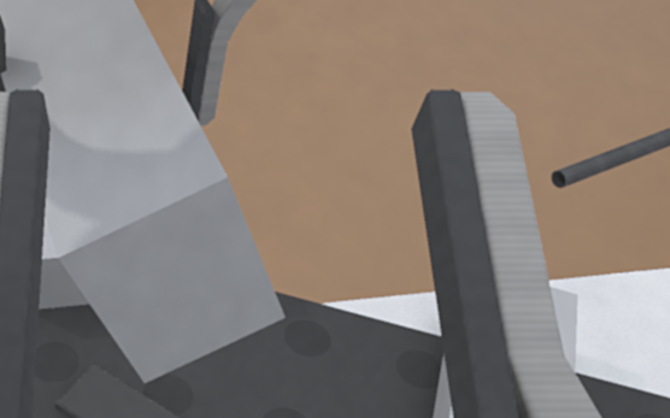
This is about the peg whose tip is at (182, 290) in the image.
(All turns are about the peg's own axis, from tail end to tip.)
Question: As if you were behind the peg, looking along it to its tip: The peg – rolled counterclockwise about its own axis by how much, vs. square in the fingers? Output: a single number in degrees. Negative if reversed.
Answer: -24

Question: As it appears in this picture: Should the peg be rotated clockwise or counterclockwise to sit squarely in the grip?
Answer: Clockwise

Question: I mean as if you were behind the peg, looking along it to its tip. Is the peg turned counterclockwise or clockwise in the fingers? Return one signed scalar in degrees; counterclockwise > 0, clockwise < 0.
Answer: -24
